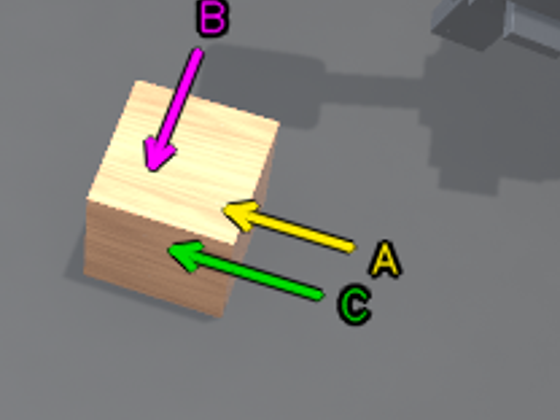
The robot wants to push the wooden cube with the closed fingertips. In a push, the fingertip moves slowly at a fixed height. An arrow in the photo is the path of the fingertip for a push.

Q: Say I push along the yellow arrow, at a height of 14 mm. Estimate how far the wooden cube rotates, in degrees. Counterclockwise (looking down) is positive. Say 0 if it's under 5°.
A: 15

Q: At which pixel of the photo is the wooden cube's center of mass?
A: (179, 200)

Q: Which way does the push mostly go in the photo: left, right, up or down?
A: left

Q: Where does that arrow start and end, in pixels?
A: From (350, 247) to (229, 210)
